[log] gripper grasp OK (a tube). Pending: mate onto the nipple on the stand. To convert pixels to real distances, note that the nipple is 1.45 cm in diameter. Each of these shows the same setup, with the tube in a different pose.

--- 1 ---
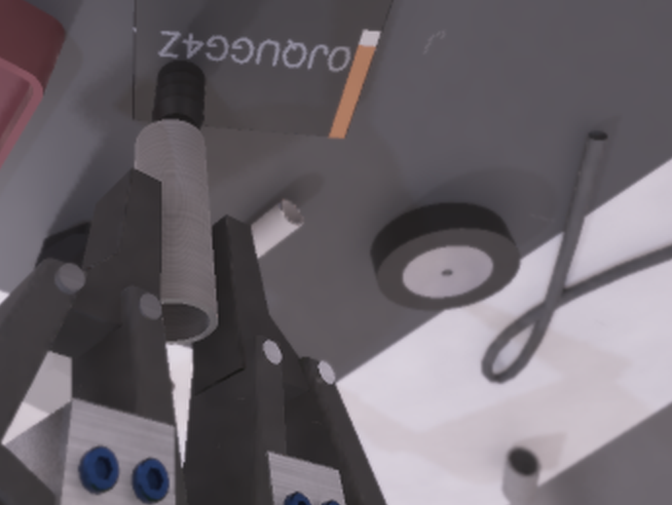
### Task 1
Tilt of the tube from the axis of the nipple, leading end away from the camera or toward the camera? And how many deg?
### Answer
Toward, 2.3 degrees
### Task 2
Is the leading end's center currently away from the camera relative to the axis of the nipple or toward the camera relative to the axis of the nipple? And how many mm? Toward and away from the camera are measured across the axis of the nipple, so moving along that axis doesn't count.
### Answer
Away, 1.6 mm
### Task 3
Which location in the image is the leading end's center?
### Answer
(170,144)
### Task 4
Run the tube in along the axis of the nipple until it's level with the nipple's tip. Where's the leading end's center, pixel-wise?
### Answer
(171,134)

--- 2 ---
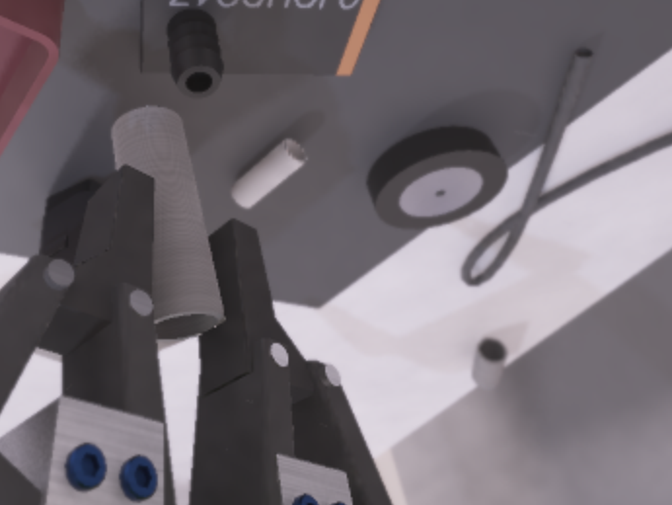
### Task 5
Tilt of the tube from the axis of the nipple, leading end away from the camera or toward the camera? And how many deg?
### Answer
Toward, 7.6 degrees
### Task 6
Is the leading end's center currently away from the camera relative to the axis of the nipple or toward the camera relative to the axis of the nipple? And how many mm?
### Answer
Away, 3.6 mm
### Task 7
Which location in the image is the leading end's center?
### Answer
(147,128)
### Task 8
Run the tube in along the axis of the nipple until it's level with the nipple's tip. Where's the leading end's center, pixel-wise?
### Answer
(145,98)

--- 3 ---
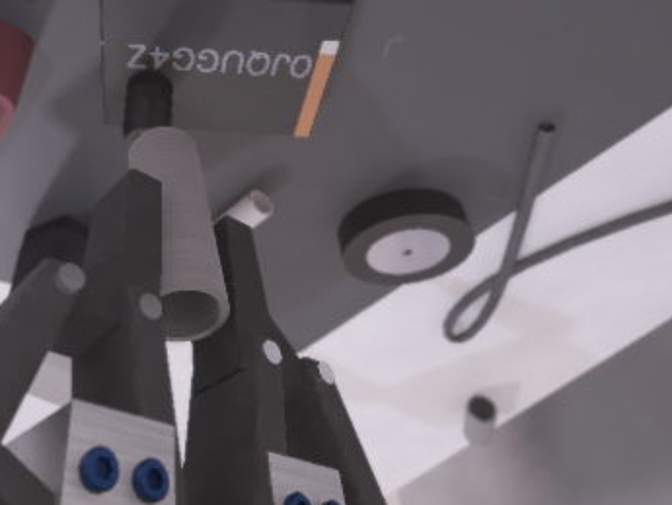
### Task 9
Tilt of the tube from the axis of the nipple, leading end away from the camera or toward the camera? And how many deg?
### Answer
Away, 9.3 degrees
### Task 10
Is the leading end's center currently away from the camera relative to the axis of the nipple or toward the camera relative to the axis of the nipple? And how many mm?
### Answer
Toward, 3.2 mm
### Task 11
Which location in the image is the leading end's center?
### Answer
(162,154)
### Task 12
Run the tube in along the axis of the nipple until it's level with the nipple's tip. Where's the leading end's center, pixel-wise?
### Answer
(163,135)

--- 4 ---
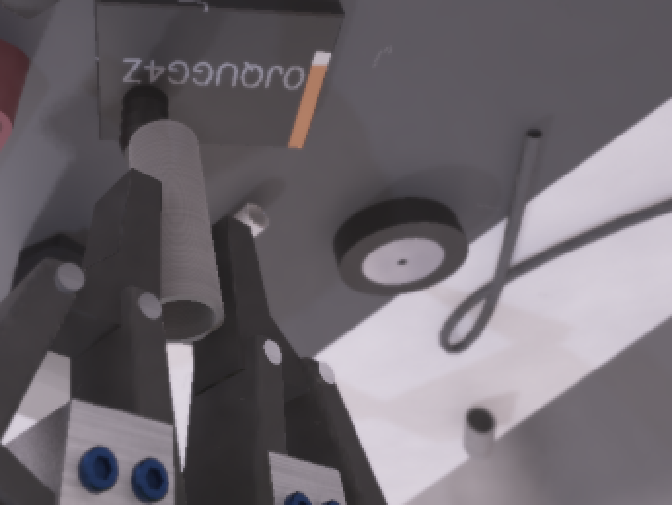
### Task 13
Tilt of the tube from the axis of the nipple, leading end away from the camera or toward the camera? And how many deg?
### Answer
Away, 1.2 degrees
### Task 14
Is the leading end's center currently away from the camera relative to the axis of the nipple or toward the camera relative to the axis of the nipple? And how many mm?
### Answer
Toward, 8.7 mm
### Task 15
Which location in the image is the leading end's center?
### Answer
(163,145)
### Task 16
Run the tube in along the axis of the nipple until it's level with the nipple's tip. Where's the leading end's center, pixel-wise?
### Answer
(163,133)
